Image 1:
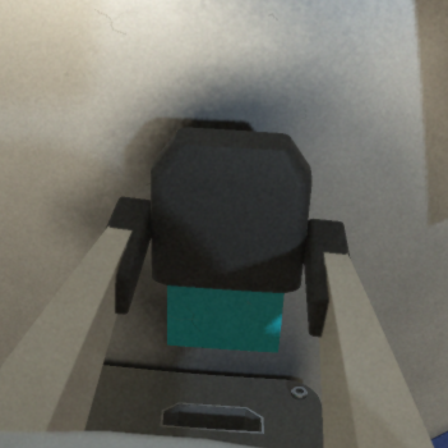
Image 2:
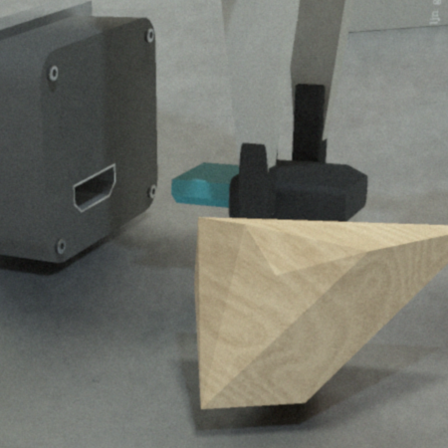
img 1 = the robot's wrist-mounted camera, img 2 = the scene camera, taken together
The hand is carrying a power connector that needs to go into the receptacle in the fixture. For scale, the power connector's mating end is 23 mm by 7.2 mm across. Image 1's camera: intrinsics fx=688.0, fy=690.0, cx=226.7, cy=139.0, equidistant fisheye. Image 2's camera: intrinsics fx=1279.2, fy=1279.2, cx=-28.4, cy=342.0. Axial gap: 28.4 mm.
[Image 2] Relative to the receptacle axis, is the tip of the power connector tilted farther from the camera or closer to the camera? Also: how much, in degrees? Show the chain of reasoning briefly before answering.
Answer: If it were straight, the power connector would be seen about 66° from end-on
It's seen about 69° from end-on
Its tail end leans 69 - 66 = 3° farther from the camera, so its tip points closer to the camera
=> Closer, 3°
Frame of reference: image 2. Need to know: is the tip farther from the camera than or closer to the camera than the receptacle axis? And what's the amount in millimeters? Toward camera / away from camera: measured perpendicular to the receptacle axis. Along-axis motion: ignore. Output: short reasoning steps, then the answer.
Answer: Image 2: tip at [187, 183], receptacle at [95, 189]
Image 1: tip at [223, 339], receptacle at [212, 417]
Let g be the gap along the axis, d the offset away from image 2's camera, and s the offset downward in image 2
s ≈ -4.2 mm
In image 2 it looks 24.5 mm out along the axis: 0.89 g + 0.47 d = 24.5
In image 1 it looks 0.3 mm across the axis (right is positive): -0.97 d + 0.24 s = 0.3
Solving: g = 28.2 mm, d = -1.3 mm
=> Closer, 1.3 mm
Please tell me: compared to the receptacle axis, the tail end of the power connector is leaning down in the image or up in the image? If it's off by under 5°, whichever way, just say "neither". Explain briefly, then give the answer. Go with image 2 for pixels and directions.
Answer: Tip at [187, 183]
30 mm back along its center line: [296, 192]
If it were straight, that would be at [294, 194]
The difference has a component of 1.6 px up in the image
At about 3.91 px/mm, that's 1.6 / 3.91 = 0.4 mm
Its tail end leans asin(0.4 / 30) = 1° that way, so its tip points down in the image
=> neither
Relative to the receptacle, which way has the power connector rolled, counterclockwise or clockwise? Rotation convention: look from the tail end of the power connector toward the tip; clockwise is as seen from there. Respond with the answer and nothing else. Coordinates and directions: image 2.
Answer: Clockwise
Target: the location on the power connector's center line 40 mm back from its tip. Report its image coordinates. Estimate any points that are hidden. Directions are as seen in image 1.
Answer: [232, 166]
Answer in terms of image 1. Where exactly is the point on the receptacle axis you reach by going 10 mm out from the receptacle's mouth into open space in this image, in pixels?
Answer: [216, 388]
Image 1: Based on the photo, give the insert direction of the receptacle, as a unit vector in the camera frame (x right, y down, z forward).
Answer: [-0.10, 0.92, 0.38]
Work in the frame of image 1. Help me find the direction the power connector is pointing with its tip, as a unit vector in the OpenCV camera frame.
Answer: [-0.04, 0.92, 0.38]
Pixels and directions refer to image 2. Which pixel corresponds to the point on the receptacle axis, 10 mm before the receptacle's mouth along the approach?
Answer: [126, 192]
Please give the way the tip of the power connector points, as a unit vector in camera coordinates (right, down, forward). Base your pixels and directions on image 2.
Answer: [-0.86, -0.14, 0.49]
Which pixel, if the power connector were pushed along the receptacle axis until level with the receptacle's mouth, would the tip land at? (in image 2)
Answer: [94, 174]
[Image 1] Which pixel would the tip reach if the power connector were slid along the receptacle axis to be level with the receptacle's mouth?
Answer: [212, 430]
